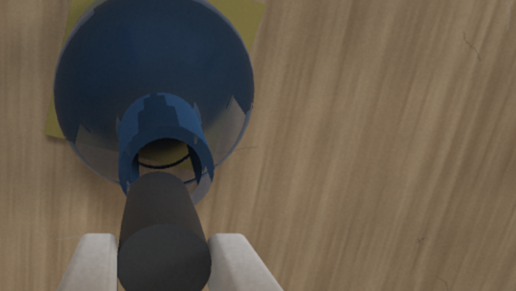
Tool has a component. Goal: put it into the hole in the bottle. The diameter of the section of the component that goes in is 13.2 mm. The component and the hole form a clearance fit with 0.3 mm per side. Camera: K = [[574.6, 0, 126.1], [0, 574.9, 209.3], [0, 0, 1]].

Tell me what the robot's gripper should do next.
Shift the component 2.3 mm right and 2.3 mm toward the camera. Then guide it straight in.
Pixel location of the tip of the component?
(157,200)
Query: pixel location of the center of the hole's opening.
(166,172)
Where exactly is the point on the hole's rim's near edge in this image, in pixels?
(161,138)
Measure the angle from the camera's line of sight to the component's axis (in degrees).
24°
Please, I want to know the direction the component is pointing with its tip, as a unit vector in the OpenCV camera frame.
[0.01, -0.42, 0.91]
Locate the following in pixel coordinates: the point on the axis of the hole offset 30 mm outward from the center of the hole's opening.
(178,249)
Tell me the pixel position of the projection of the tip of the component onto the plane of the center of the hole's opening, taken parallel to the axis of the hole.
(156,184)
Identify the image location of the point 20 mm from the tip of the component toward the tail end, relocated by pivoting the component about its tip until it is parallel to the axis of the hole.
(164,255)
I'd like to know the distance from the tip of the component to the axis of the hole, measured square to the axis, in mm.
3.2 mm
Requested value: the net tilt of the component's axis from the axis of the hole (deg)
1°
